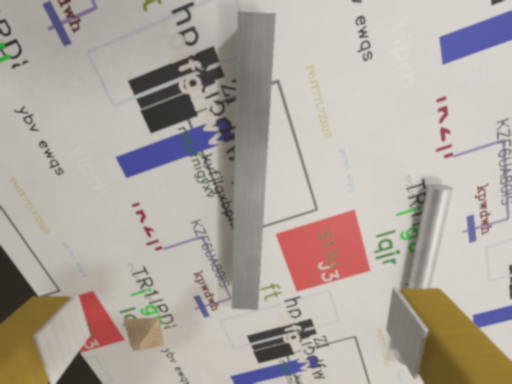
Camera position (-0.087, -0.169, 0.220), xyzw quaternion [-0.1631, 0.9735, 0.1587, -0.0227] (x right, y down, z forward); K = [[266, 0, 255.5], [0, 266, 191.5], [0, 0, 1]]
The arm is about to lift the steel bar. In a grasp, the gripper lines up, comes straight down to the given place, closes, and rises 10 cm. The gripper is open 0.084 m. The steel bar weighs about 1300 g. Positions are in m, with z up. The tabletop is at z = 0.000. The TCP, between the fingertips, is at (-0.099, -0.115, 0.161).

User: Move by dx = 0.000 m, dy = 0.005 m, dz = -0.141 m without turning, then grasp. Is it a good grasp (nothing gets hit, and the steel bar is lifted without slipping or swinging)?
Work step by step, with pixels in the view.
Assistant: Open fingertips: (194, 184) and (300, 181)
Their height above the table: 0.019 m
Way in: clear.
The fingers overlap it by 0.013 m from their tips.
Width at the pads: 0.024 m
Once gripped, the pads press on it about 5° from head-on.
Weight: about 1300 g
Center of mass: (250, 181), 0.000 m horizontally from the middle of where it's gripped
The pads can hold that.
Answer: Yes
